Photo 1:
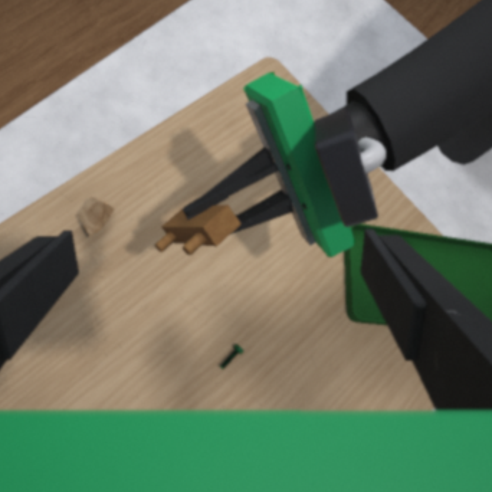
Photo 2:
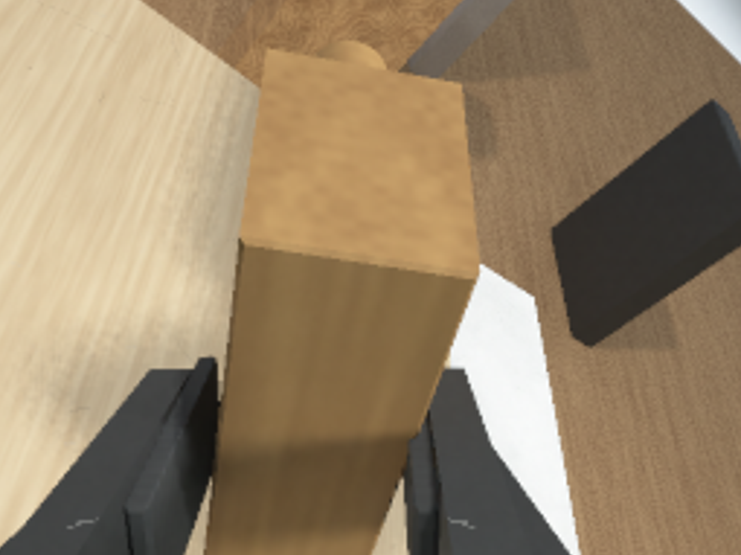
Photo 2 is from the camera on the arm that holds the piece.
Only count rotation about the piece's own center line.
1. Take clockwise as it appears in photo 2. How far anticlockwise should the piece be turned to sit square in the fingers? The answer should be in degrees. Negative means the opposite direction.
11
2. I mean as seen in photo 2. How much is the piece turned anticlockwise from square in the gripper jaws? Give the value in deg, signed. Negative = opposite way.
-11
